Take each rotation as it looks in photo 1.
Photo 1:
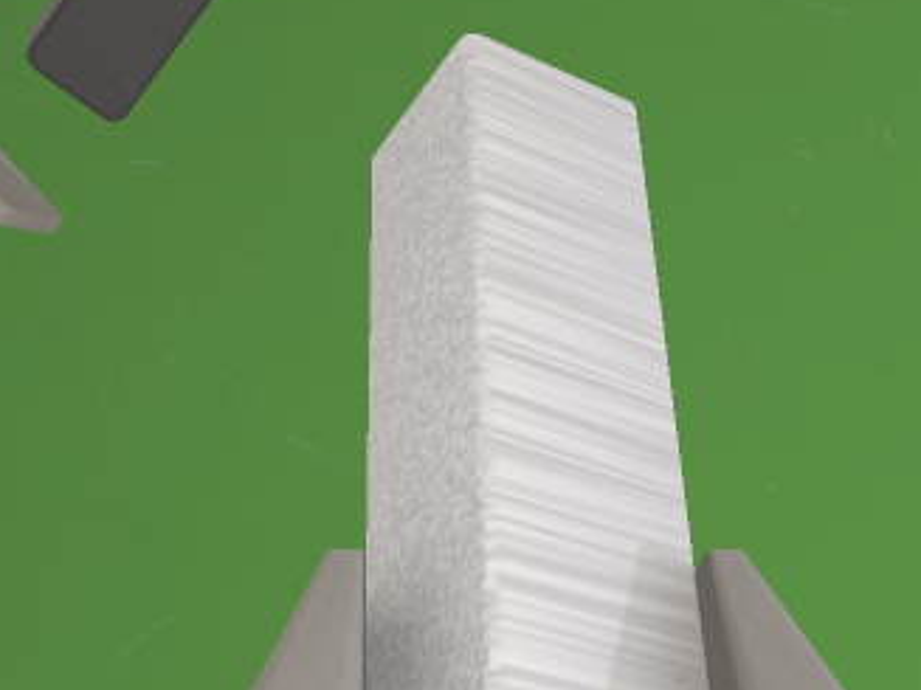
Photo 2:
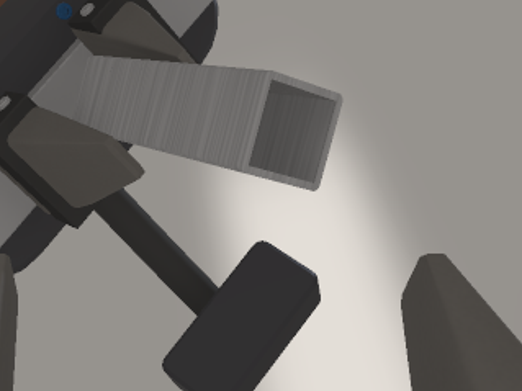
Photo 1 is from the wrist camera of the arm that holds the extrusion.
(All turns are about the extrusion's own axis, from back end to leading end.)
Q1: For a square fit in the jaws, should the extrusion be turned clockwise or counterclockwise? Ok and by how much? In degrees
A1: 29 deg counterclockwise
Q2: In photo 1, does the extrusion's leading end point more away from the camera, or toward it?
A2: Away
